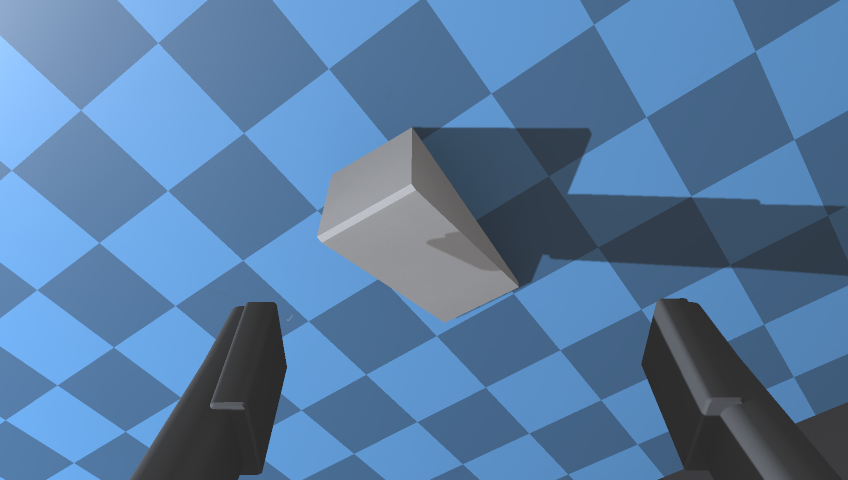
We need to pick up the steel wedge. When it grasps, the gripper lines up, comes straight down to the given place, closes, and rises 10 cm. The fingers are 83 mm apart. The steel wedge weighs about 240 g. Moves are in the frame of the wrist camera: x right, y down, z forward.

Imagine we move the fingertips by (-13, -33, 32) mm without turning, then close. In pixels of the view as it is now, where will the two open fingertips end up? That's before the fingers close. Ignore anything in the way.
(261, 200) and (562, 198)

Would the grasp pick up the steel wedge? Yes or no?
Yes
